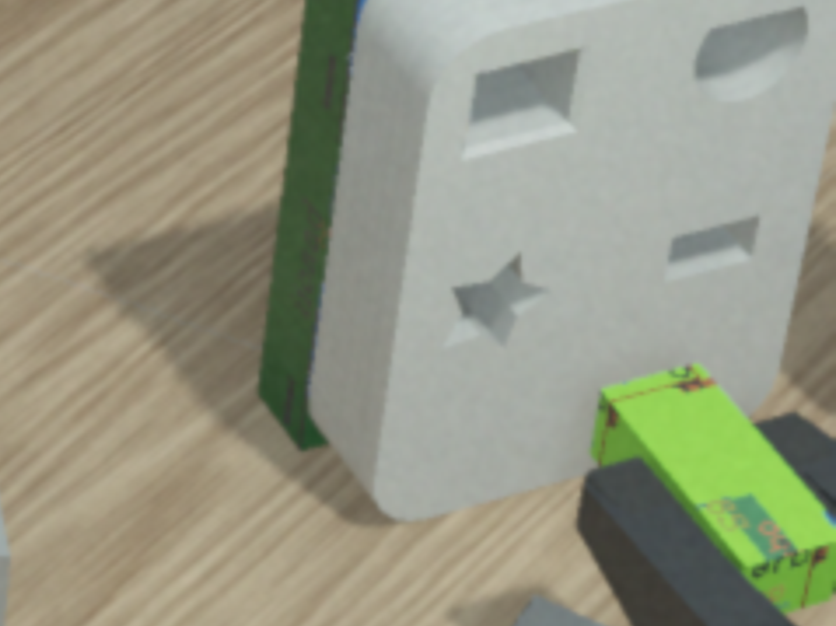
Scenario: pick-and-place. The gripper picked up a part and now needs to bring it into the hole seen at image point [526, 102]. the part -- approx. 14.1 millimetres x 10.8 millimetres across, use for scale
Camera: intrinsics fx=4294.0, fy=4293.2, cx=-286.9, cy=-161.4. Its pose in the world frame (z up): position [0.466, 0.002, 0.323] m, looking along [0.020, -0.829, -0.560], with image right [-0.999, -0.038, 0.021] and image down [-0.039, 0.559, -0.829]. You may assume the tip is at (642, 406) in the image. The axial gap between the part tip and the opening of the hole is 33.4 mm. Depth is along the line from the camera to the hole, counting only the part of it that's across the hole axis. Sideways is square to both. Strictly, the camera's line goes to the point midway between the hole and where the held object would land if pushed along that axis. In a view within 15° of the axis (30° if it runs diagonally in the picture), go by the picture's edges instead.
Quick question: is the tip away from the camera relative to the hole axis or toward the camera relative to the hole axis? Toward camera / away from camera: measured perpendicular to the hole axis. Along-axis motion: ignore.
away
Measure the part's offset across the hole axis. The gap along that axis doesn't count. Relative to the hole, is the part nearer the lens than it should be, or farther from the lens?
Farther
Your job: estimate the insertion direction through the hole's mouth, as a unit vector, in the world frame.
[0.41, -0.91, 0.00]
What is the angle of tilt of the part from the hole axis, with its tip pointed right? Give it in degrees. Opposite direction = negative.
0.8
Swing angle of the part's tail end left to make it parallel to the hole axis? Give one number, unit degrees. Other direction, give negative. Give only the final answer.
-0.8
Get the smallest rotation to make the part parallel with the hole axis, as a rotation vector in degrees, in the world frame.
[0, 0, 1]
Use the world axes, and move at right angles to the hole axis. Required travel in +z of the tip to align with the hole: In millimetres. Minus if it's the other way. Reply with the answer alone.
24
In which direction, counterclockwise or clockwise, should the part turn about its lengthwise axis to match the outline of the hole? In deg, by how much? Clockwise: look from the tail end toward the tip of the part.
0.6° clockwise
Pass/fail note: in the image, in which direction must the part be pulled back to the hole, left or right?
Right
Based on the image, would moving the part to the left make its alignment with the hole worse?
Yes
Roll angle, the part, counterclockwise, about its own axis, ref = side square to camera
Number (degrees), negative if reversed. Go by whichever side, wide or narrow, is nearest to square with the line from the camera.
-35.5
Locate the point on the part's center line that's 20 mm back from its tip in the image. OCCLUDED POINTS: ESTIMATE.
(728, 511)
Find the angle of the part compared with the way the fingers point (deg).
0.8
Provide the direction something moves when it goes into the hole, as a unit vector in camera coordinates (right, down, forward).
[-0.37, -0.53, 0.76]
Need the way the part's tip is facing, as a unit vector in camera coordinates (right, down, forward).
[-0.36, -0.53, 0.76]
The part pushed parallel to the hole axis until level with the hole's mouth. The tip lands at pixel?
(505, 247)
